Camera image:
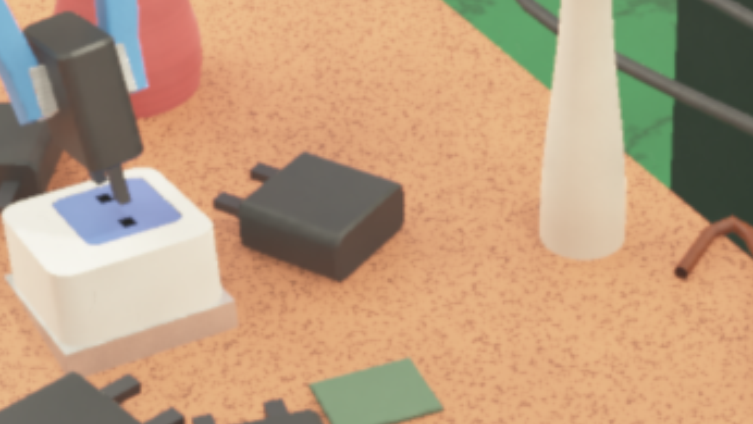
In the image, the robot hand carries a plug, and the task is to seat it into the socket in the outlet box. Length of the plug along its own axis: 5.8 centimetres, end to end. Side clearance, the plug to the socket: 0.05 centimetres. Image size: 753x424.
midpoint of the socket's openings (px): (116, 210)
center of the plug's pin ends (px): (111, 191)
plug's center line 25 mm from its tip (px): (91, 123)
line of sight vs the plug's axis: 67°
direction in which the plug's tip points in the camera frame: [0.24, 0.92, 0.32]
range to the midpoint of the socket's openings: 69.8 cm
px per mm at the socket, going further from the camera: 1.3
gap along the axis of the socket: 8.7 mm
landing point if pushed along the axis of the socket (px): (115, 215)

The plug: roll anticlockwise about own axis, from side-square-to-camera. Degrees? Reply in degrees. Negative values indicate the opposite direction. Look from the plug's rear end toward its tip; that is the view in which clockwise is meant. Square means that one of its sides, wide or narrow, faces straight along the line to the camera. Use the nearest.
15

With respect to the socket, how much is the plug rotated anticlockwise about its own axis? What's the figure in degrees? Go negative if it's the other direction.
1

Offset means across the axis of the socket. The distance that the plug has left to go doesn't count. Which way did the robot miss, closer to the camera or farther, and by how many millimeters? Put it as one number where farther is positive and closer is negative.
-3.8 mm

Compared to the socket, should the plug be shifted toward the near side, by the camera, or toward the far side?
Toward the far side, 3.8 mm.
